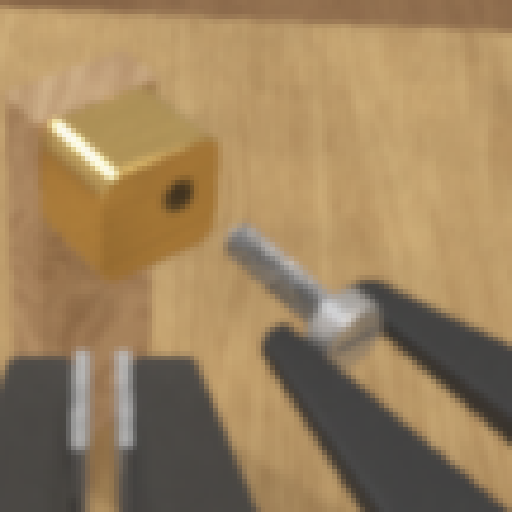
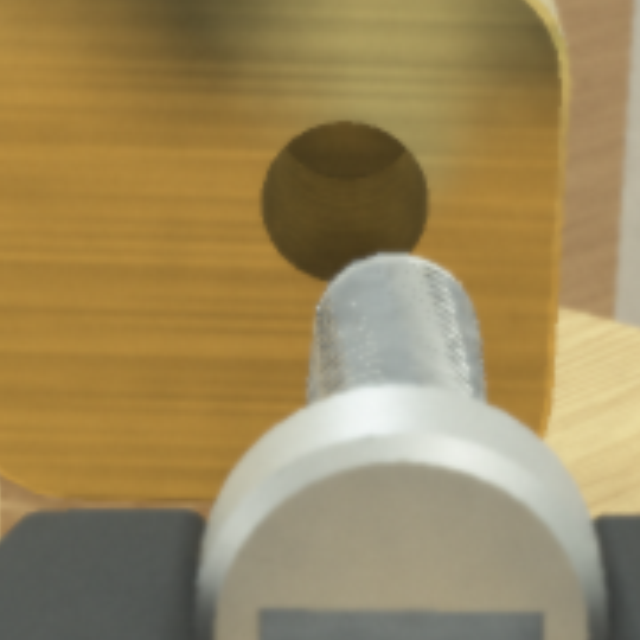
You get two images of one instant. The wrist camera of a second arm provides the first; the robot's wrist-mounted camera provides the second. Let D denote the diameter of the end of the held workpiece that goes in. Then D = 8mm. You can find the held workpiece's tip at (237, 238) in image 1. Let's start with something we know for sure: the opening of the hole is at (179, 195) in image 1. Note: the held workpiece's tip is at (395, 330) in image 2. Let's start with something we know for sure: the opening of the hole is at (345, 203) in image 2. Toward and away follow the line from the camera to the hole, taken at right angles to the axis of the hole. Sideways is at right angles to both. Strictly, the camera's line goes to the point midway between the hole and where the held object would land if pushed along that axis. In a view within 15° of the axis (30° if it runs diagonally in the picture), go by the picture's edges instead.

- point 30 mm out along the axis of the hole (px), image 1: (270, 273)
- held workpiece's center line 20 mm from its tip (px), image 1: (301, 294)
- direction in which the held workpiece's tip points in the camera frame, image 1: [-0.56, -0.45, 0.70]
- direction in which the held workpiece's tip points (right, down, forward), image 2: [-0.01, -0.36, 0.93]
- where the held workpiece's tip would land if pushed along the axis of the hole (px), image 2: (391, 230)
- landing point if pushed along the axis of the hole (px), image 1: (188, 196)
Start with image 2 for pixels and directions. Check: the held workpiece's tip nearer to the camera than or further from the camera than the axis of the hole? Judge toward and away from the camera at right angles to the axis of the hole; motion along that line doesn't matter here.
further
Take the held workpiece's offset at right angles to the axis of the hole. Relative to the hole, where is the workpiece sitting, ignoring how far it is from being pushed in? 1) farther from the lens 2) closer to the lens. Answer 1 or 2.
1
